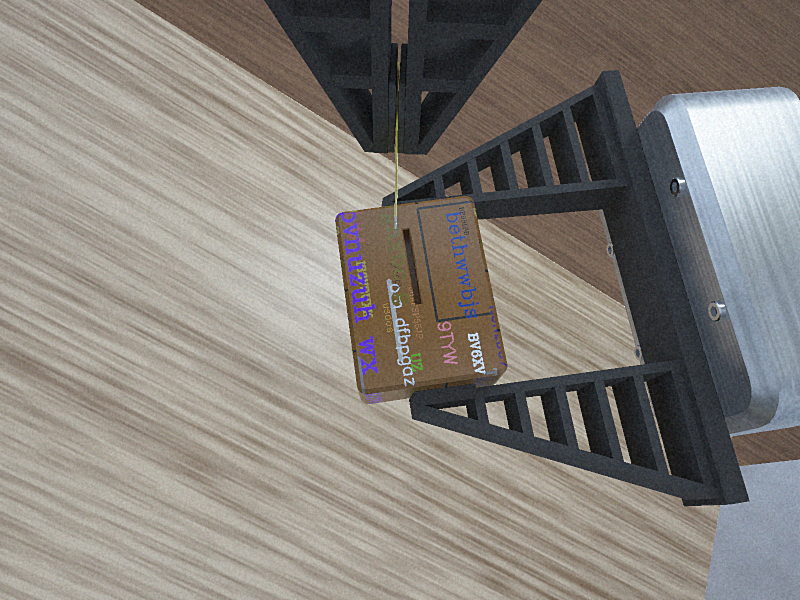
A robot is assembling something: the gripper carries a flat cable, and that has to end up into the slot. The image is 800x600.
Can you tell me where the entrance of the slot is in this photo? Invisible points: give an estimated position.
[412, 265]
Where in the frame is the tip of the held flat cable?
[396, 196]
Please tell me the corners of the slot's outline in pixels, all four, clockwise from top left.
[402, 229], [409, 228], [421, 303], [415, 304]
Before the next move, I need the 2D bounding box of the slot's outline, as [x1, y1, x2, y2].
[402, 228, 421, 304]
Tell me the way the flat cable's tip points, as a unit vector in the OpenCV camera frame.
[-0.01, 0.31, 0.95]
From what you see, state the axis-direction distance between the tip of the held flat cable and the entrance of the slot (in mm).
25.5 mm
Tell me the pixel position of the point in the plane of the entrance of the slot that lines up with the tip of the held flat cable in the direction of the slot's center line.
[395, 242]
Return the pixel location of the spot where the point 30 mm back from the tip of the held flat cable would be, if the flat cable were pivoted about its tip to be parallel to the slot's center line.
[397, 115]
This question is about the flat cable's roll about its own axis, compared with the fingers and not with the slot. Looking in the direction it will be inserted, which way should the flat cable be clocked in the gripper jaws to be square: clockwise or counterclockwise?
Clockwise
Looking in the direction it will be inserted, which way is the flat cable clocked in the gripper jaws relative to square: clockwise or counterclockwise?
Counterclockwise
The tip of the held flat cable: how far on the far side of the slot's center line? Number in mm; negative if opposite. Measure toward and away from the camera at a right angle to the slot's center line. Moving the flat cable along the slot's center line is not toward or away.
6.1
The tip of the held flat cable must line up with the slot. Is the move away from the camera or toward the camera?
Toward
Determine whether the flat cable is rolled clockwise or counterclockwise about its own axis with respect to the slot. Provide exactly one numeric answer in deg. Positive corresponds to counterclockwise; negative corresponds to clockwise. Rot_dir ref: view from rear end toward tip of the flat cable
-9
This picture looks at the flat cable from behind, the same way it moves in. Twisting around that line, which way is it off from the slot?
Clockwise.
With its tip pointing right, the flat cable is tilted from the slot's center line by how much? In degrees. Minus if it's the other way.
0
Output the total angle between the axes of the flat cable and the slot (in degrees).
0°
